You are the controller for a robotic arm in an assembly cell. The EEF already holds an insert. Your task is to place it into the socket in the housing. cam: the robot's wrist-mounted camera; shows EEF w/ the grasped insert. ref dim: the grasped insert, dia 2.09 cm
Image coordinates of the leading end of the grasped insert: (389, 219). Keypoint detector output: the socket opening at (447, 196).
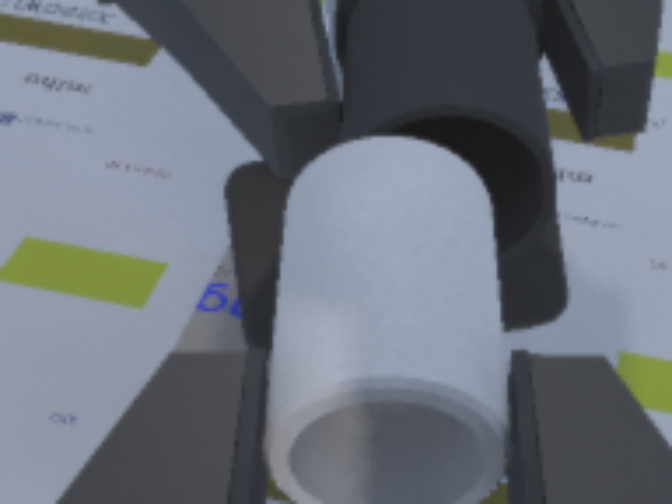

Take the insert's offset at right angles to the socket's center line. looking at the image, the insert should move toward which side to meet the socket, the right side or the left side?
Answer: the right side
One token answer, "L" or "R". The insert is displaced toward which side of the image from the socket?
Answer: L
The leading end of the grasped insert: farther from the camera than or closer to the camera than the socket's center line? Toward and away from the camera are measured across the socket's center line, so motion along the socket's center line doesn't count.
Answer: closer
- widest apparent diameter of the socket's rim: 196 px
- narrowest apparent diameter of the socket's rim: 151 px
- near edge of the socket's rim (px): (447, 115)
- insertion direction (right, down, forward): [-0.01, -0.75, 0.67]
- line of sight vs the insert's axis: 41 degrees
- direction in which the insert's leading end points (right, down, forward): [-0.01, -0.75, 0.67]
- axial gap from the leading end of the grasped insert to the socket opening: 7 mm
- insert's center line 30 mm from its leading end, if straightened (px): (387, 458)
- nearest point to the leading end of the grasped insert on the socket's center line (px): (449, 241)
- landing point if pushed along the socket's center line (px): (389, 174)
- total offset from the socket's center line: 7 mm
